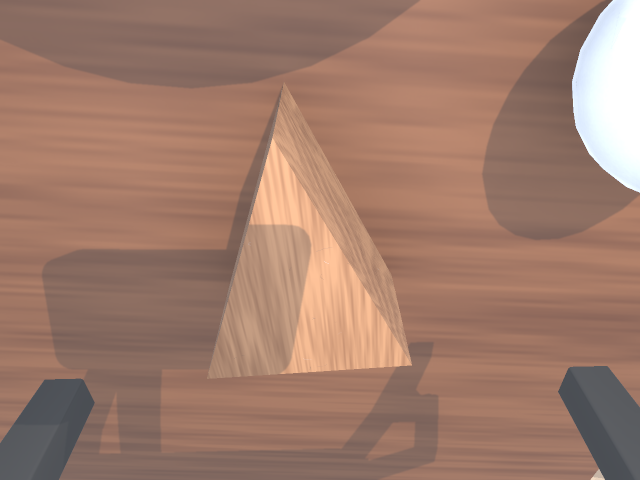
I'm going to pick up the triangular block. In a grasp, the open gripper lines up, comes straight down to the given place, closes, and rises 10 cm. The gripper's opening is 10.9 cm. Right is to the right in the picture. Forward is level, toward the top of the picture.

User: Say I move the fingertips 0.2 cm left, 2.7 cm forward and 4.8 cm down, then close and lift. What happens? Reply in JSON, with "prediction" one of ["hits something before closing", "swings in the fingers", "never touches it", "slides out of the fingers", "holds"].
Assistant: {"prediction": "holds"}

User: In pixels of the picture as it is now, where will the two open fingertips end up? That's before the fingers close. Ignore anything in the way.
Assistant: (124, 190) and (508, 180)

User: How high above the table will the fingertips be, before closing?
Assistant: 1.6 cm

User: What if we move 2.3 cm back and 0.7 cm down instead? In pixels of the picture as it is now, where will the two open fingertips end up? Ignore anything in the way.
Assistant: (124, 423) and (525, 414)
